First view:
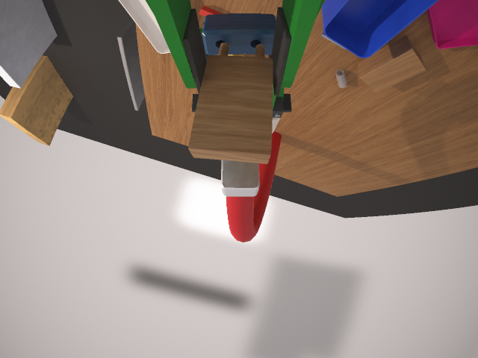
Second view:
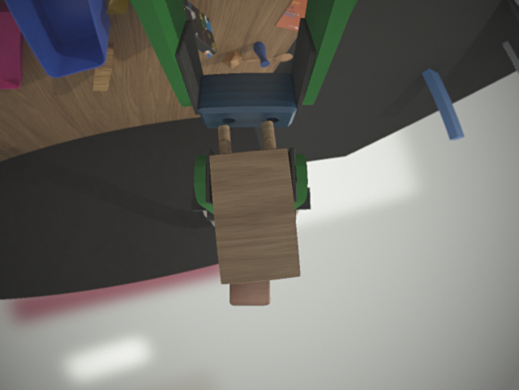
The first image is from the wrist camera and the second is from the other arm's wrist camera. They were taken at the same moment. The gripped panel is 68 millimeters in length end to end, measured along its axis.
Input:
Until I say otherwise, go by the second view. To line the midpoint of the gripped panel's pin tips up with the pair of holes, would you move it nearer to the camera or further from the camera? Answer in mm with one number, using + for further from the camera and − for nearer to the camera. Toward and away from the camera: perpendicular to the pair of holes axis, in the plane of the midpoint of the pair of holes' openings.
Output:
0.0

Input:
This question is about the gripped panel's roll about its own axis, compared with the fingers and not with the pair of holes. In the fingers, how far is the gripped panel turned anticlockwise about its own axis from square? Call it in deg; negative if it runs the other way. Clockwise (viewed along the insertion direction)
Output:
0.0

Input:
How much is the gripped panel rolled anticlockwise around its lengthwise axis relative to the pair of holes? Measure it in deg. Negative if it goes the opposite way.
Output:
0.0

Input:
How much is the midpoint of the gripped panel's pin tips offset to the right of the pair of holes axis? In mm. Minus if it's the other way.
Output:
-2.4
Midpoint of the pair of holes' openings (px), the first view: (238, 43)
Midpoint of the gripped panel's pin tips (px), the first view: (242, 45)
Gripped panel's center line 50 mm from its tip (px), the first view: (233, 119)
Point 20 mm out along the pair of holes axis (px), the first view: (238, 68)
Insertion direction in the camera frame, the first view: [0.02, -0.97, 0.25]
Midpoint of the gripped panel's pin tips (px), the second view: (245, 123)
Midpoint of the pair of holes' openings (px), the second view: (250, 120)
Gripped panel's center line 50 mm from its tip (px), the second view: (256, 237)
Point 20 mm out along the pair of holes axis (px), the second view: (251, 163)
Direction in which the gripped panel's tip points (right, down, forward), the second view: [-0.10, -0.99, 0.10]
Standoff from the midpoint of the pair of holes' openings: 1.6 mm
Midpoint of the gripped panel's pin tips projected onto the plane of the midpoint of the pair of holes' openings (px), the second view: (245, 120)
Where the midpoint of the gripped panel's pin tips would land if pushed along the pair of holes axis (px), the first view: (242, 43)
